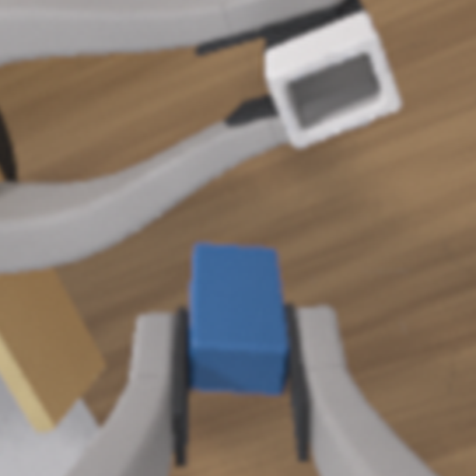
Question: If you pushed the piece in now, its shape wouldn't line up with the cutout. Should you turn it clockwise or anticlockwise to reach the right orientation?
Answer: Turn it anticlockwise.
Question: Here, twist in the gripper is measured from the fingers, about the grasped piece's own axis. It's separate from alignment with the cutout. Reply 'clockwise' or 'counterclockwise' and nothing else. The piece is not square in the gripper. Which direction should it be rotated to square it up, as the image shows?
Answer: counterclockwise
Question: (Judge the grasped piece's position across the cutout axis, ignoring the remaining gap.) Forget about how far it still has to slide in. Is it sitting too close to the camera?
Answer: No
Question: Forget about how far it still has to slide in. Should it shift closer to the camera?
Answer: Yes
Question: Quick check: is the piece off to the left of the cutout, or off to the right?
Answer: It's off to the left.
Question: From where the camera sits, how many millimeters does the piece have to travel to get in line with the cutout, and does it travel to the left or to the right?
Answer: 16 mm, to the right
